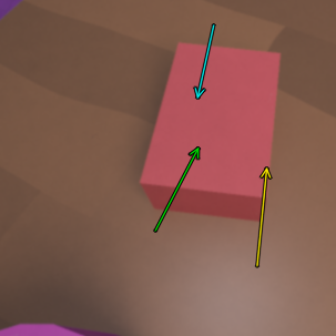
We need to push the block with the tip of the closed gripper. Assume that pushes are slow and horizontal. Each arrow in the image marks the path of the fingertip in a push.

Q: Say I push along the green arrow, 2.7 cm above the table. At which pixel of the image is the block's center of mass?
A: (218, 129)

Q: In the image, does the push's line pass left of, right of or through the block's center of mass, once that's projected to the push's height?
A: Through it

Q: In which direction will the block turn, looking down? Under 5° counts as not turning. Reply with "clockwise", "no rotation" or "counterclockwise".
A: no rotation
